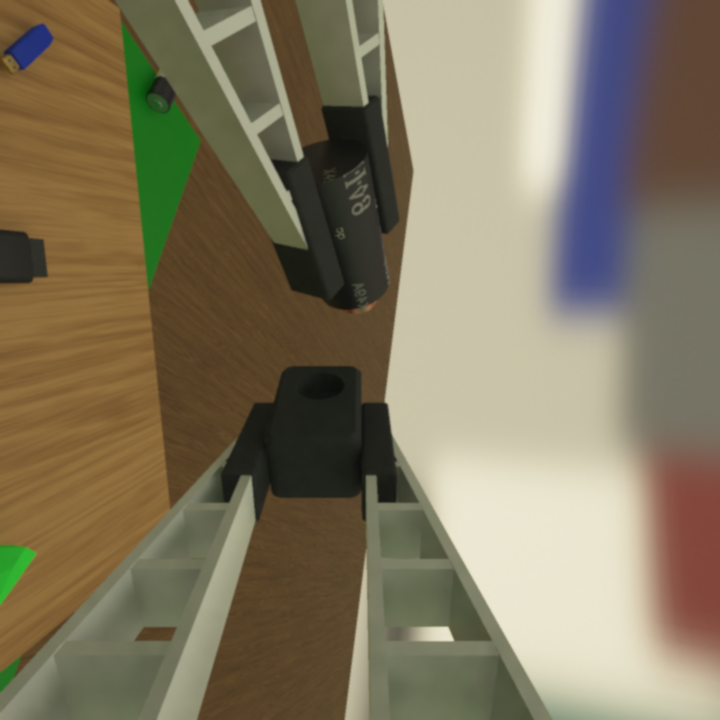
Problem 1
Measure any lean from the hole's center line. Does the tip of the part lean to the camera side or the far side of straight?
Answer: It leans to the far side, by 17°.
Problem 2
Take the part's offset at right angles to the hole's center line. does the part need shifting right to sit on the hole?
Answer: no
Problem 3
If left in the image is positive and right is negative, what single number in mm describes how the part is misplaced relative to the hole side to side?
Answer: -10 mm
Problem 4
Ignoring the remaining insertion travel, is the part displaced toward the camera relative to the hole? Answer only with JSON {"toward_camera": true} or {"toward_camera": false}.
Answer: {"toward_camera": false}
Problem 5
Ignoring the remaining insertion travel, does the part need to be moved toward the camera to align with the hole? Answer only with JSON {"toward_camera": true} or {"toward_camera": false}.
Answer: {"toward_camera": true}
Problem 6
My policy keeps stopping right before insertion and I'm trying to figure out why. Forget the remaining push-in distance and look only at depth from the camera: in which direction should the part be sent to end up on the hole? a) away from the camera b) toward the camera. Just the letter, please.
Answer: b
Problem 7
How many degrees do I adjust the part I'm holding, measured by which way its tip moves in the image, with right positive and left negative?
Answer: -12°
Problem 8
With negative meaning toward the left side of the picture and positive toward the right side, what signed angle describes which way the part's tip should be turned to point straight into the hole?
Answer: -12°
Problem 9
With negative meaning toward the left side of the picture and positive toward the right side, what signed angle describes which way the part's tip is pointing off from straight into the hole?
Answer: +12°
